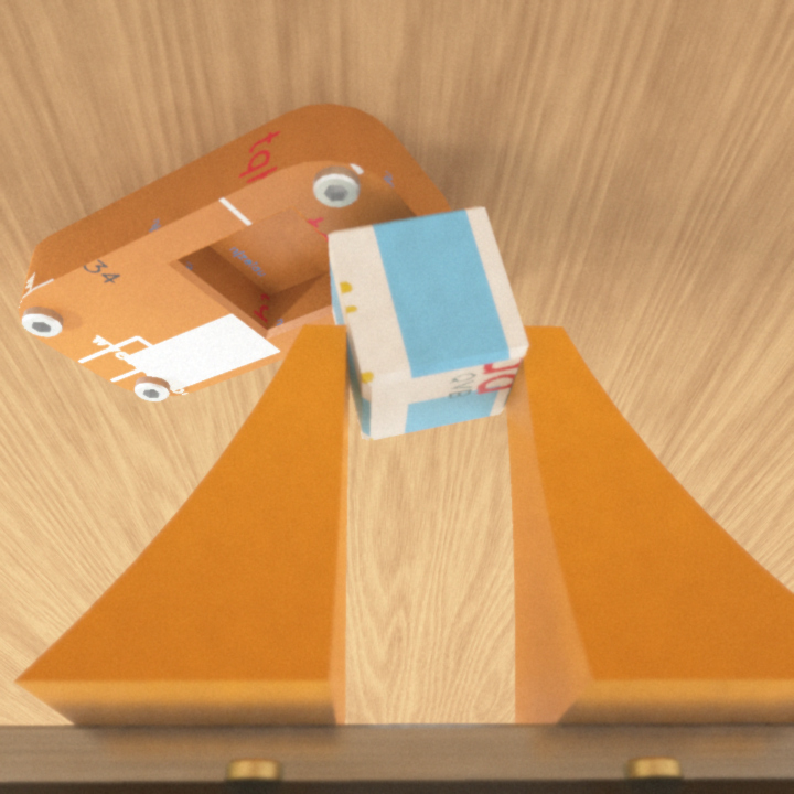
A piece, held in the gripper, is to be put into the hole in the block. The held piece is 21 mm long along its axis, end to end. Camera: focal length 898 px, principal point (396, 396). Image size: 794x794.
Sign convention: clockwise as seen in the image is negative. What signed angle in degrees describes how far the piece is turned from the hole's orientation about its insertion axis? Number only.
-33
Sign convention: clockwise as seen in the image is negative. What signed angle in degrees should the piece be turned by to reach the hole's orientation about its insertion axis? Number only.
33
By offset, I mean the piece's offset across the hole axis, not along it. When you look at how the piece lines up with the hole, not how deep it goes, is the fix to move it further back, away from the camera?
Yes
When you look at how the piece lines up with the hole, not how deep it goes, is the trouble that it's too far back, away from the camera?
No
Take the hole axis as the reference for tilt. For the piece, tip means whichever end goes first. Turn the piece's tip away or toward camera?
away
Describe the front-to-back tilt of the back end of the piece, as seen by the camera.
Leaning away from the camera
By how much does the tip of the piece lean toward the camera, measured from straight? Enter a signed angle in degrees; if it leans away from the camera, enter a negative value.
8°
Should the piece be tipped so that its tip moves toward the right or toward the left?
Its tip should move toward the right.
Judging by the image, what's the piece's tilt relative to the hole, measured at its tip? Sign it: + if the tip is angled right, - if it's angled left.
-13°
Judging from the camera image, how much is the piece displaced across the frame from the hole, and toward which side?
17.1 mm toward the right
